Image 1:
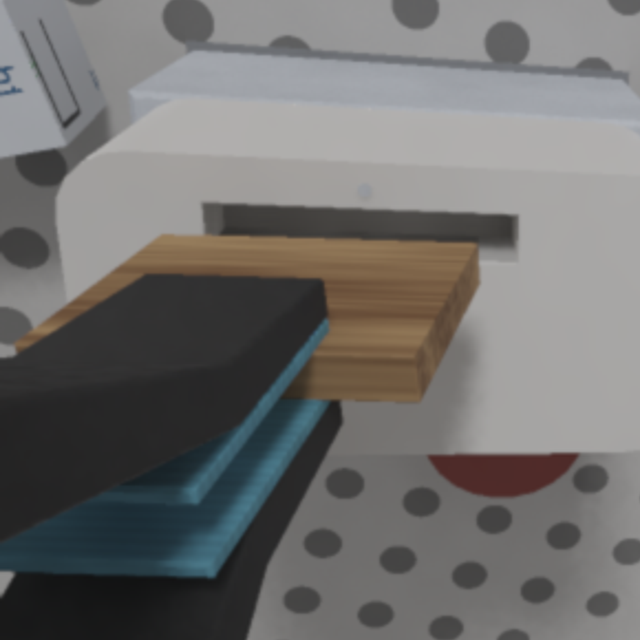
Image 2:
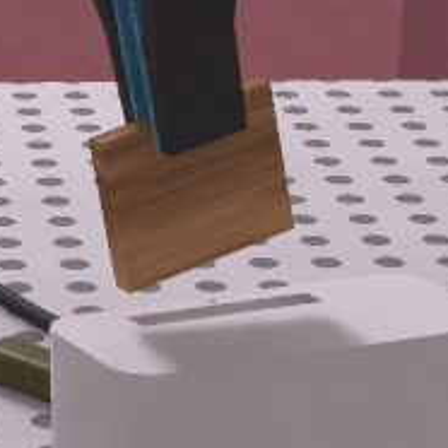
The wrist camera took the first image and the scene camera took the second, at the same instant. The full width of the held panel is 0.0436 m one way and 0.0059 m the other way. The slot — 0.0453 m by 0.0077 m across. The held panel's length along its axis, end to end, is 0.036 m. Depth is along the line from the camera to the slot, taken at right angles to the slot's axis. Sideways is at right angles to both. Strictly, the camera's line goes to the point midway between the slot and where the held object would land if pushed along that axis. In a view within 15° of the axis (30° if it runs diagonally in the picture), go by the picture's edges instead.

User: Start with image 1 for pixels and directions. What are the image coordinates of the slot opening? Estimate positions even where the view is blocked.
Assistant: (365, 234)

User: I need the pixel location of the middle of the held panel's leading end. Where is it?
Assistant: (323, 258)

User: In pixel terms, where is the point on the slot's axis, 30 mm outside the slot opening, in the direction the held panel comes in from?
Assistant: (349, 300)

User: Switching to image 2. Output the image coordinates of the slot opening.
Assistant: (226, 309)

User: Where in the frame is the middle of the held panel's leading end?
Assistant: (206, 257)

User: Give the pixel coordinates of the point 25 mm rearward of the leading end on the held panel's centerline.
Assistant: (188, 155)

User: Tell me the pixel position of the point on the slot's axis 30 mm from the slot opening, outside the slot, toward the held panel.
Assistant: (225, 179)

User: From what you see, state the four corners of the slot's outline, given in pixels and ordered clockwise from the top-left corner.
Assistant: (127, 317), (306, 292), (323, 301), (142, 326)

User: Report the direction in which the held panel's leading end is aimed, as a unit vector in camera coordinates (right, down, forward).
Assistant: [0.20, 0.92, 0.33]

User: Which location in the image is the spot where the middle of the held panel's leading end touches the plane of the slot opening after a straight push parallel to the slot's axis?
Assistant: (206, 311)

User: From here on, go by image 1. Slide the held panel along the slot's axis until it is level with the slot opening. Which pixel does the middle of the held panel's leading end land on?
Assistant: (331, 233)

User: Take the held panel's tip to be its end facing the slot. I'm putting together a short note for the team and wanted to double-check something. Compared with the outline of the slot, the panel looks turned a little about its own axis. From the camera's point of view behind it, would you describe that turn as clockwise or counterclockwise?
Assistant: Counterclockwise

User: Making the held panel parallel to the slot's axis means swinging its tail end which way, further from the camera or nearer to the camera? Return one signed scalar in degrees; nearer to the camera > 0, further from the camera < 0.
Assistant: 8

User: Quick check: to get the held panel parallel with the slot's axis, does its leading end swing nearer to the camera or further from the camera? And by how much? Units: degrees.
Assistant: further, 8 degrees

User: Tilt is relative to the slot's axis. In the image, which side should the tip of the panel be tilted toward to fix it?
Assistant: Left

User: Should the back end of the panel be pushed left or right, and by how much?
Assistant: Right, 10°

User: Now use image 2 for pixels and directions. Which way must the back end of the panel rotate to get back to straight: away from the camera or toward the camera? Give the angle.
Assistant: Away from the camera, 9°

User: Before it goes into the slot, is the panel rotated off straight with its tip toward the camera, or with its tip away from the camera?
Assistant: It's rotated with its tip away from the camera.

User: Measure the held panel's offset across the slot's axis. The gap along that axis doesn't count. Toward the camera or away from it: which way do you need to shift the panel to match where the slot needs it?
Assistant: Away

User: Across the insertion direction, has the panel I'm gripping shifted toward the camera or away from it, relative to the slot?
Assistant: It has shifted toward the camera.
